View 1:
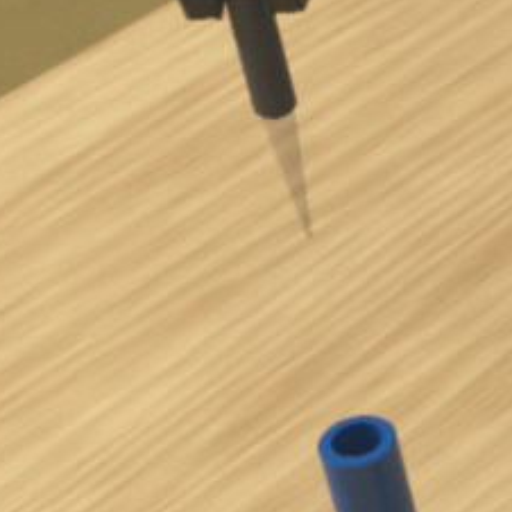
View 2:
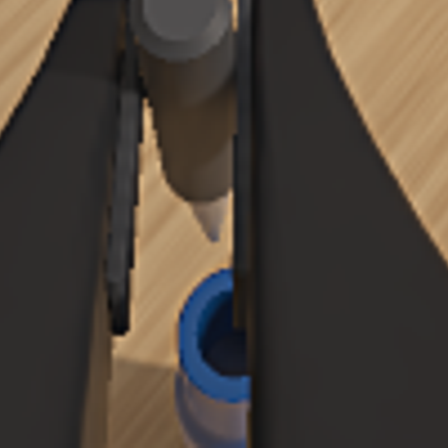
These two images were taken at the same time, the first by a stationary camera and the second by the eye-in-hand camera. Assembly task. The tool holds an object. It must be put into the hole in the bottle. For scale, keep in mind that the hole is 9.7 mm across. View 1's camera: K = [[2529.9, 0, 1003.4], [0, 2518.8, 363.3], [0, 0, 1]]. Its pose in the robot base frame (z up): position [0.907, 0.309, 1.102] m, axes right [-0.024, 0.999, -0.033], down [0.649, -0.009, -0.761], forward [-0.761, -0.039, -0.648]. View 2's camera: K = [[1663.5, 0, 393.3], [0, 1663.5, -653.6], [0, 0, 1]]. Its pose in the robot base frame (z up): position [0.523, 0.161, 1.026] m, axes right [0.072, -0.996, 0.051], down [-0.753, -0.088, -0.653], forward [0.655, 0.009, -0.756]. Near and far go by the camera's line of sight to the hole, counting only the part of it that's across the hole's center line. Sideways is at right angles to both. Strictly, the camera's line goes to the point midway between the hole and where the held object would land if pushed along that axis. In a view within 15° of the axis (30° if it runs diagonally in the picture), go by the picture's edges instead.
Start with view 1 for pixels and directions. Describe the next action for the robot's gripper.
It's lined up and straight, so guide it straight in.
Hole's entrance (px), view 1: [356, 439]
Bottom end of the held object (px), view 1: [309, 236]
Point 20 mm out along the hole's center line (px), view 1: [334, 357]
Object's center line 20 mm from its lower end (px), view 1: [284, 141]
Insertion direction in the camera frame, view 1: [0.03, 0.76, 0.65]
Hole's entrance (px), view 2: [235, 332]
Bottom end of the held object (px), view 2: [214, 236]
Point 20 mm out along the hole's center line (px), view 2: [231, 296]
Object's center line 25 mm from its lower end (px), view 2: [204, 167]
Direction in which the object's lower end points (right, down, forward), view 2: [-0.05, 0.65, 0.76]
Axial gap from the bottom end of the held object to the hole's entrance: 47.3 mm
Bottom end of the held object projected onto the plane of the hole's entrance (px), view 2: [225, 333]
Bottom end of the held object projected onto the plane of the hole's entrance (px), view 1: [363, 438]
